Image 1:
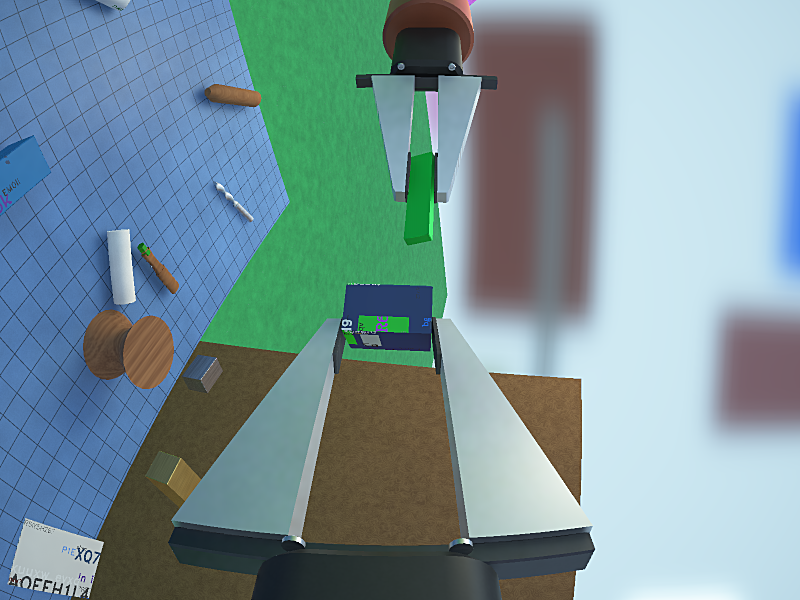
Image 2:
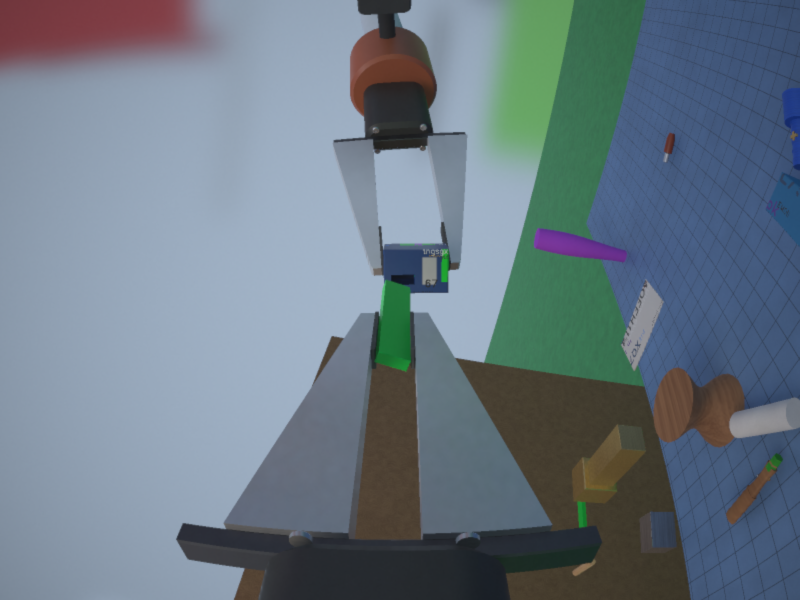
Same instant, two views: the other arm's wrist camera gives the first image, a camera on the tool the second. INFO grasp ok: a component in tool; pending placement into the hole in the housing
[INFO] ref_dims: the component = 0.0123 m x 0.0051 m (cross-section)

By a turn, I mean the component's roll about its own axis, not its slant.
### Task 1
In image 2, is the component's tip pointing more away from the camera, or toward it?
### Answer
Away

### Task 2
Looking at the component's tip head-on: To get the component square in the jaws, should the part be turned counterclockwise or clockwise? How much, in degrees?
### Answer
Clockwise, 20.2 degrees

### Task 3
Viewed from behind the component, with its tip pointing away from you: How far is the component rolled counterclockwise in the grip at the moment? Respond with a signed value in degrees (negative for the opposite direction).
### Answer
-20.2
